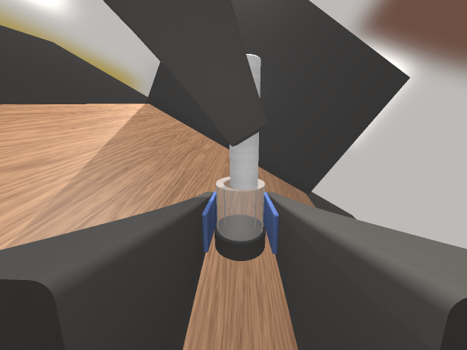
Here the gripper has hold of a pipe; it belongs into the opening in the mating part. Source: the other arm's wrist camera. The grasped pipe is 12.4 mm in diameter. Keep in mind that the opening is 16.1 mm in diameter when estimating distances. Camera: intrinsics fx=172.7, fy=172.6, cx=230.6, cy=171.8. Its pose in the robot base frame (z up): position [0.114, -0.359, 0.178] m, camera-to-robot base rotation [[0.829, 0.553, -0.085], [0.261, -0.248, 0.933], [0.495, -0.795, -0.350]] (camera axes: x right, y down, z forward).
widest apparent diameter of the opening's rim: 33 px
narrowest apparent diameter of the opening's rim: 10 px
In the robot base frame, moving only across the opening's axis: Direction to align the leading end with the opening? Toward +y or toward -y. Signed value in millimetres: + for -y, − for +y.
-5.2
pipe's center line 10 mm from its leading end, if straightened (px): [244, 162]
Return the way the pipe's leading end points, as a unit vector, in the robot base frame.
[0.53, 0.01, -0.85]
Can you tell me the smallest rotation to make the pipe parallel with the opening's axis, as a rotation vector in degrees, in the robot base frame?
[0, 1, 0]
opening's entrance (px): [240, 182]
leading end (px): [244, 184]
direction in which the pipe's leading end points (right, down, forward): [0.02, 0.97, 0.26]
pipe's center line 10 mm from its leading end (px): [244, 162]
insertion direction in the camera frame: [0.01, 0.97, 0.25]
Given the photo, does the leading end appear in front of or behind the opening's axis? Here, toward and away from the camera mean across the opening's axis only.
in front
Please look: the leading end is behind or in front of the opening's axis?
in front
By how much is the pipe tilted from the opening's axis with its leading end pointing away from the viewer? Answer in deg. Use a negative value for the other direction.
0
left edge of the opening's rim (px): [223, 182]
